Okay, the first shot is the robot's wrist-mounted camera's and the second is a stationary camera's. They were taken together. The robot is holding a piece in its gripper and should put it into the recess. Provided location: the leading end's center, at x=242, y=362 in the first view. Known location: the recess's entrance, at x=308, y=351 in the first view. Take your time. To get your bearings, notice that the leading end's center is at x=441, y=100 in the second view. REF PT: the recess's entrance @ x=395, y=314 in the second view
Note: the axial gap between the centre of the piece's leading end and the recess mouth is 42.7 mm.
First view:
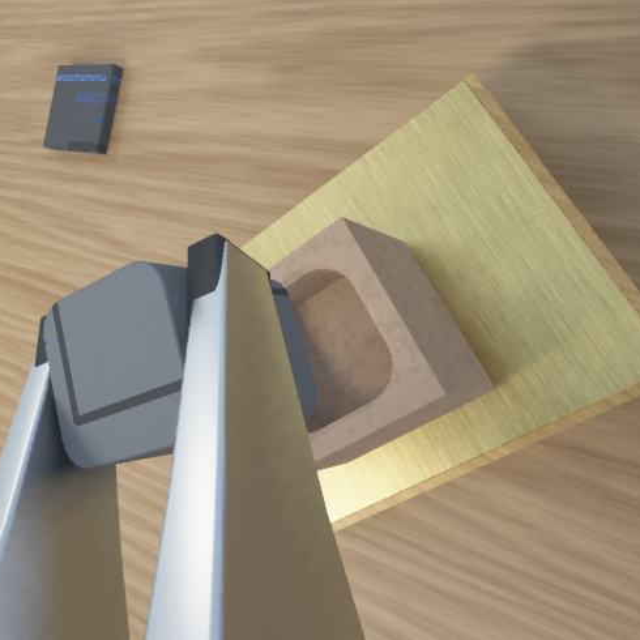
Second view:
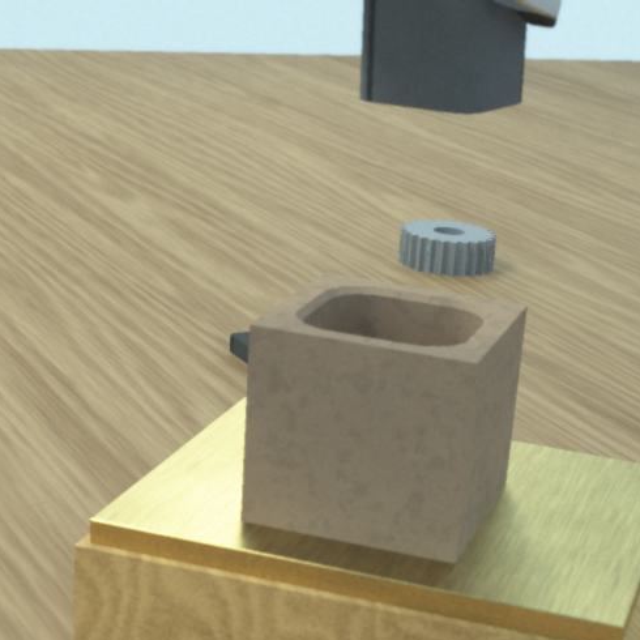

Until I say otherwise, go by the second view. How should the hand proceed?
Swing the piece's tail end 2° right, pivoting on its leading end. Twist it 12° counterclockwise, as seen from its tail end. Move the piece 5 mm left and 8 mm to the far side. Then guide it straight in.
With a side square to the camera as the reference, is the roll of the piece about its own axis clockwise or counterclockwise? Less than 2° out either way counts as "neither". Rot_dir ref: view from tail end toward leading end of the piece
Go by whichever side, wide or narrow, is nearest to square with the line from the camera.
Clockwise
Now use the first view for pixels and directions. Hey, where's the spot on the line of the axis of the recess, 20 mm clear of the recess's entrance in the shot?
x=262, y=349
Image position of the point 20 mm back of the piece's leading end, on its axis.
x=165, y=365
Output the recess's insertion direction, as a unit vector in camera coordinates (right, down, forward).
[0.62, 0.09, 0.78]
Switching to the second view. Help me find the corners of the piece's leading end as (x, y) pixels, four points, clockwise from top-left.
x=349, y=99, x=414, y=86, x=530, y=101, x=471, y=116
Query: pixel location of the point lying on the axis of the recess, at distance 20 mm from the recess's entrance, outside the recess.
x=404, y=212
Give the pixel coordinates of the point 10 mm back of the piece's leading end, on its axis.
x=444, y=43
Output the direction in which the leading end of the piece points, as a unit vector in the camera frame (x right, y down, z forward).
[-0.05, 0.92, 0.38]
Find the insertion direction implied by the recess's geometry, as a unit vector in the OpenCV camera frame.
[-0.09, 0.92, 0.39]
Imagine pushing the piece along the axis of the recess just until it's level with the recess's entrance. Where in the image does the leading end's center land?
x=420, y=329
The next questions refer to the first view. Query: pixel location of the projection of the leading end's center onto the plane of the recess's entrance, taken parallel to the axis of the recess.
x=348, y=363
